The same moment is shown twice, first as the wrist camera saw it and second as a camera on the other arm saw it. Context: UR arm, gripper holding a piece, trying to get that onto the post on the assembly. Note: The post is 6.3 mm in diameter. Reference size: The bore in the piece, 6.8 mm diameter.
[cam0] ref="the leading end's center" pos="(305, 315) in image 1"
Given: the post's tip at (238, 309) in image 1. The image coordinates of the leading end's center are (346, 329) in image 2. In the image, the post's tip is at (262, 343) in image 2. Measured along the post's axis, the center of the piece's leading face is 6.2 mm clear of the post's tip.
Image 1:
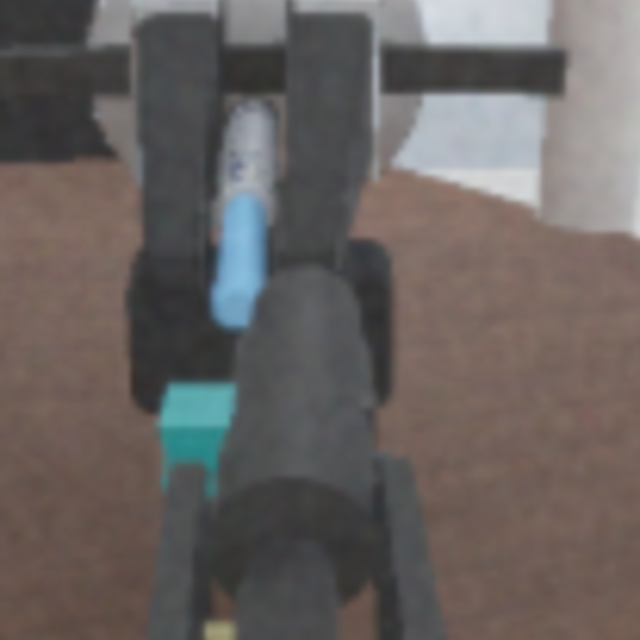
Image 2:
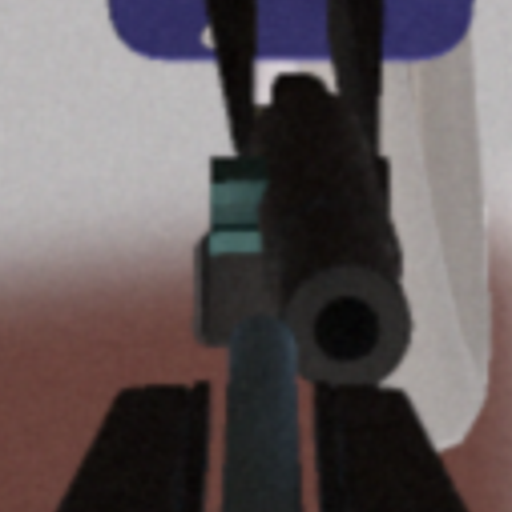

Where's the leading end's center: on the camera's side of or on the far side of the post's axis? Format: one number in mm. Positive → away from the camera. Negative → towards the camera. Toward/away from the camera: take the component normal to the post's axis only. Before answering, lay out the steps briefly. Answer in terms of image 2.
Leading end at (346, 329), post at (262, 343)
Gap along the axis ≈ 6.2 mm
Pushed straight on, it lands at (350, 361)
Its miss has a component of 23.6 px away from the camera
Scale that way ≈ 10.4 px/mm
Offset = 23.6 / 10.4 = 2.3 mm
=> 2.3
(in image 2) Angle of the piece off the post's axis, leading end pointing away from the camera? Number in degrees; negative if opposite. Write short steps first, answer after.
Leading end at (346, 329)
50 mm back along its center line: (307, 144)
If it were straight, that would be at (323, 152)
The difference has a component of 9.2 px towards the camera
At about 7.18 px/mm, that's 9.2 / 7.18 = 1.3 mm
Its rear end leans asin(1.3 / 50) = 1° that way, so its leading end points away from the camera
=> 1
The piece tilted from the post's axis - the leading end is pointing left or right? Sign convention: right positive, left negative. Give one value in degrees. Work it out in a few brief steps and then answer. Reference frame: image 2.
Leading end at (346, 329)
50 mm back along its center line: (307, 144)
If it were straight, that would be at (323, 152)
The difference has a component of 14.9 px left
At about 7.23 px/mm, that's 14.9 / 7.23 = 2.1 mm
Its rear end leans asin(2.1 / 50) = 2° that way, so its leading end points right
=> 2
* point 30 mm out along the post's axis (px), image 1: (231, 420)
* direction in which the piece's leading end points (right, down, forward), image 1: [-0.09, -0.48, 0.87]
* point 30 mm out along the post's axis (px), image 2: (262, 216)
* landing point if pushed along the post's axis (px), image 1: (304, 296)
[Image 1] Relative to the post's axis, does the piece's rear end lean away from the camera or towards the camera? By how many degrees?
1 degree away
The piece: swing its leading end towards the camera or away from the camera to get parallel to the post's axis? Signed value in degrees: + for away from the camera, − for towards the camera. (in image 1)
1
